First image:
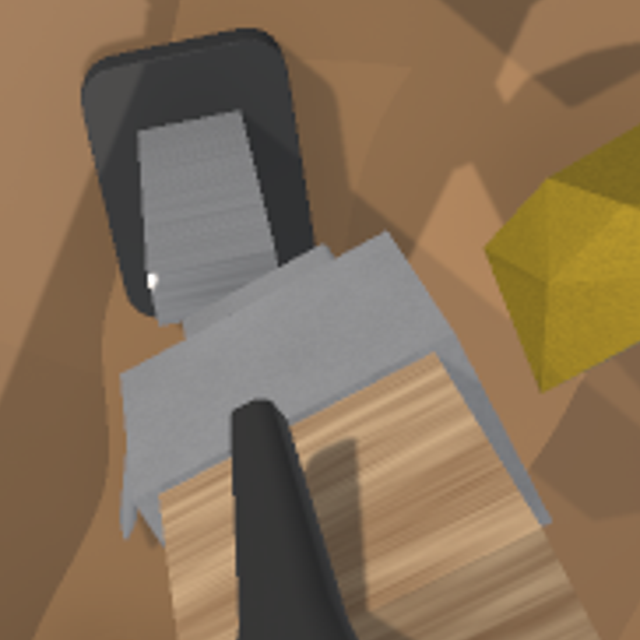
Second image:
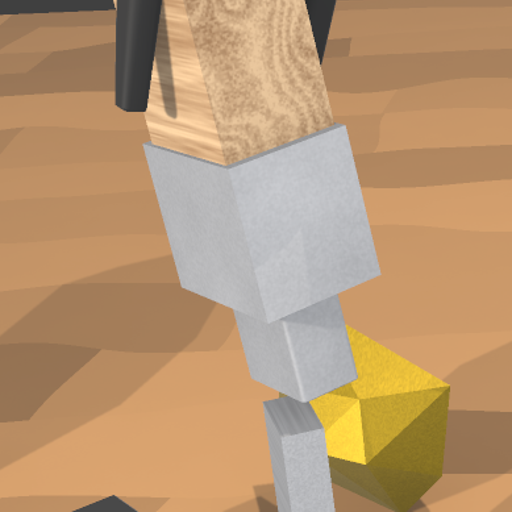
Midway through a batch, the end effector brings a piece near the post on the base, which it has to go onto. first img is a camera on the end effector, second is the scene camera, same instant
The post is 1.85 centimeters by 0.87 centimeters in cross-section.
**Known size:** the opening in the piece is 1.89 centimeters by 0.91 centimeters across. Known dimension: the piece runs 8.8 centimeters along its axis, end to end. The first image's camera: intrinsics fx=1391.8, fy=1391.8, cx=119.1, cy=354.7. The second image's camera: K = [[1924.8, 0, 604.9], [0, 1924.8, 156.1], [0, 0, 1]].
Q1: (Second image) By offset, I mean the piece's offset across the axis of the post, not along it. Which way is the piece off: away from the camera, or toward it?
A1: away
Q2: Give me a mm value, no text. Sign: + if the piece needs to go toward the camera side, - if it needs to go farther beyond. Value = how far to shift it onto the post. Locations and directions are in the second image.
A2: 8
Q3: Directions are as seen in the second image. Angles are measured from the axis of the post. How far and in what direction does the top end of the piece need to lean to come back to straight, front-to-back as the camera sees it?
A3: 1.9° toward the camera
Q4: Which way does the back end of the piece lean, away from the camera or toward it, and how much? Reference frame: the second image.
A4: Away from the camera, 1.9 degrees.
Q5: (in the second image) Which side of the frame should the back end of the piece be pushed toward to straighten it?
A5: Right
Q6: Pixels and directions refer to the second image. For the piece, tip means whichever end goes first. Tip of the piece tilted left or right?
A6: Right
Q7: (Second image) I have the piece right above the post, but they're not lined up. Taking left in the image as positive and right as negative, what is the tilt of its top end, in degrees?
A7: 6.1°
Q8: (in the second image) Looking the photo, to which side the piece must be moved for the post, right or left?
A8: Left
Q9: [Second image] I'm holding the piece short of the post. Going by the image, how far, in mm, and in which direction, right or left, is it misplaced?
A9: 3 mm, right
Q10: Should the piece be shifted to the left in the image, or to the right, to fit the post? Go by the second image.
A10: It should be shifted to the left.
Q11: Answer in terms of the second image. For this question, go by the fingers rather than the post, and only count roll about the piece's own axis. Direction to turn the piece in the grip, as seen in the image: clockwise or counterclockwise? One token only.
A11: counterclockwise
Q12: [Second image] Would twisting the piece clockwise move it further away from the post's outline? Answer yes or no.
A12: No
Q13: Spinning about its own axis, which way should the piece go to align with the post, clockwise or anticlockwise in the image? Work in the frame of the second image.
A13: It should go clockwise.
